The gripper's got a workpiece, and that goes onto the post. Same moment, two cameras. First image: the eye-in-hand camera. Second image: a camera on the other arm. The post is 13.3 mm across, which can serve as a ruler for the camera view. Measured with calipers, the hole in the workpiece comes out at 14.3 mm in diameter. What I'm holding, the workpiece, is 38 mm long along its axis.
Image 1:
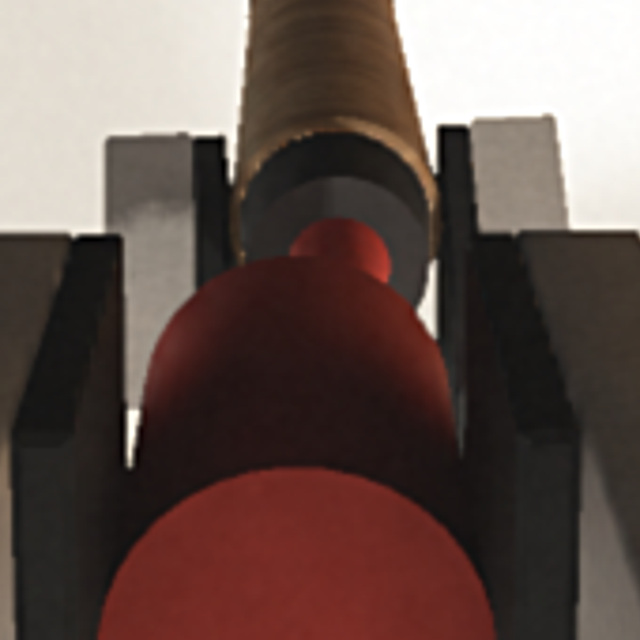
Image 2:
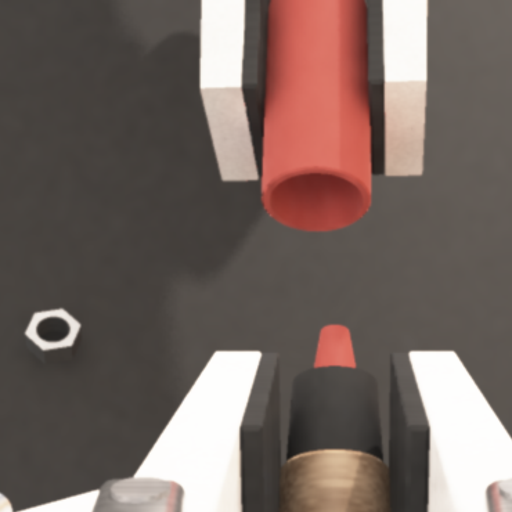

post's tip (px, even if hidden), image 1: [340, 298]
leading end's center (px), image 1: [296, 402]
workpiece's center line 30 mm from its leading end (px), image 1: [296, 593]
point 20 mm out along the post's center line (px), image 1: [346, 388]
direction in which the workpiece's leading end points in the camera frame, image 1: [-0.01, -0.23, 0.97]
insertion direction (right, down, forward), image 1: [-0.01, -0.23, 0.97]
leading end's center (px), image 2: [316, 201]
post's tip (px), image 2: [334, 331]
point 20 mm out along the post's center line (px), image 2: [334, 215]
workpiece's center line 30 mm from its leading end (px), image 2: [317, 50]
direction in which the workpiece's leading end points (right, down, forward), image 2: [0.00, 0.91, -0.42]
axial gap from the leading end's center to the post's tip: 22.6 mm
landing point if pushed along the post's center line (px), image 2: [315, 332]
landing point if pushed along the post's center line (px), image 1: [295, 299]
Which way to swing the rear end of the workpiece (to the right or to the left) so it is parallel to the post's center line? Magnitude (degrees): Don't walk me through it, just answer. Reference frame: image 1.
0°
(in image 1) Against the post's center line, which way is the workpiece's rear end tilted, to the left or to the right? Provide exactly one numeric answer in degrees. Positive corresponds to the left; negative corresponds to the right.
0
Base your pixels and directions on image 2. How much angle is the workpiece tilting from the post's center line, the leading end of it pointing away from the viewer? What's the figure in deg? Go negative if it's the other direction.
0
